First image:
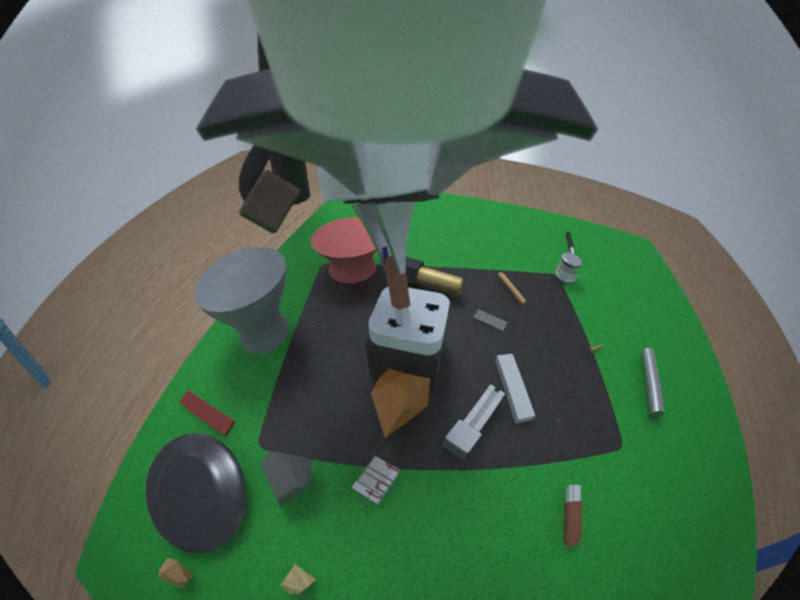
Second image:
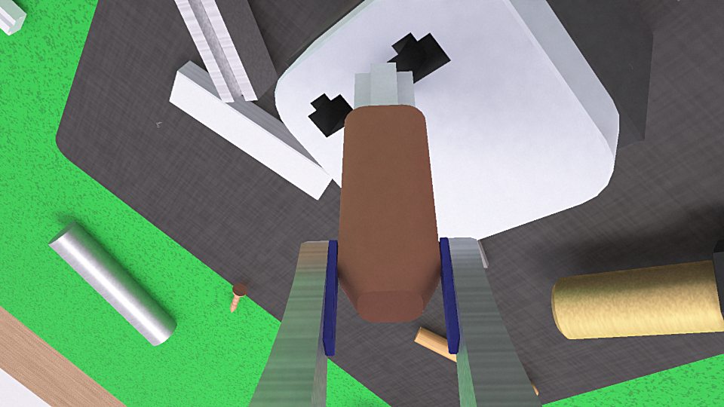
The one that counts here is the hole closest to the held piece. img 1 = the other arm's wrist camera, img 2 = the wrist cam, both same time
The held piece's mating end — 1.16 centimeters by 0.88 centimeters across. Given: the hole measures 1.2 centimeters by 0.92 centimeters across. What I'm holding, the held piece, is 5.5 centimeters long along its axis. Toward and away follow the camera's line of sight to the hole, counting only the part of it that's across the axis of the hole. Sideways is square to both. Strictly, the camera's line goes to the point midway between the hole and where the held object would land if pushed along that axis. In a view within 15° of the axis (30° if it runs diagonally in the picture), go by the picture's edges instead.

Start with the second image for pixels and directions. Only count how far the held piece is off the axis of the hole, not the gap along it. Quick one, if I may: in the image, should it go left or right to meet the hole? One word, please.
right
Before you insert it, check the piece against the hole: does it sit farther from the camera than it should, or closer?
Farther
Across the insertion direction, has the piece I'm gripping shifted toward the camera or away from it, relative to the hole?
It has shifted away from the camera.
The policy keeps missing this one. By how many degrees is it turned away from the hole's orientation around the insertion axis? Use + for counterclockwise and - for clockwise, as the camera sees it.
-41°
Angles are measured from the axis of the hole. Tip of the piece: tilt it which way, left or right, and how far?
20° to the right
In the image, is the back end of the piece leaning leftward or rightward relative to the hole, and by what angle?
Rightward, 20°
